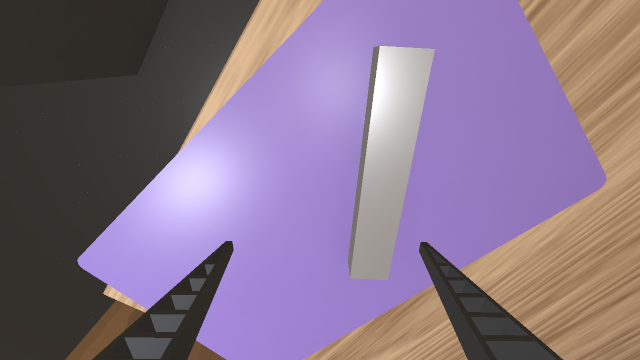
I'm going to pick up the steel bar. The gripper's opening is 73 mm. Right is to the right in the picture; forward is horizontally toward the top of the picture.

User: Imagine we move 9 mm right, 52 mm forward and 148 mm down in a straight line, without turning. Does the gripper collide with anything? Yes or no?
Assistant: Yes
